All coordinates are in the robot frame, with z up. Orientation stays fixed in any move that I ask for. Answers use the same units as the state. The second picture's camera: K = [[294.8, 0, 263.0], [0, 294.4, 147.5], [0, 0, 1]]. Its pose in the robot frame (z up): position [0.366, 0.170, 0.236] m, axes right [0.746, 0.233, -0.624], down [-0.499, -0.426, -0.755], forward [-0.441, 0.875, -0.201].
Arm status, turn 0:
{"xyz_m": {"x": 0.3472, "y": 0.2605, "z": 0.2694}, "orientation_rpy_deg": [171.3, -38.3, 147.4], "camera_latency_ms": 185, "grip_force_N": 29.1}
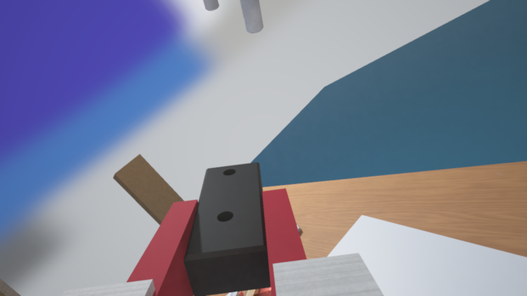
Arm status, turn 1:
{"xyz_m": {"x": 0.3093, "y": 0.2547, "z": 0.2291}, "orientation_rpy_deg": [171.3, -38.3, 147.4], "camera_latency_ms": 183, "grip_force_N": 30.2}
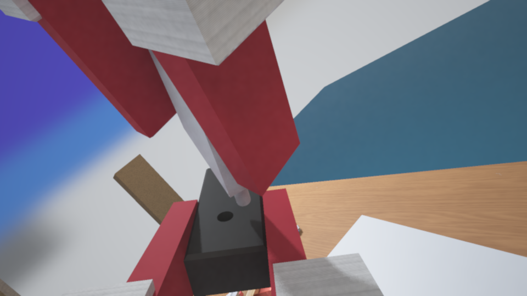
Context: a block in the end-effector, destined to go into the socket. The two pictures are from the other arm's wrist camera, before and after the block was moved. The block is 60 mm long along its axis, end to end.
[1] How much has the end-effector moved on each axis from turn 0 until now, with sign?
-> {"x": -0.0379, "y": -0.0058, "z": -0.0403}
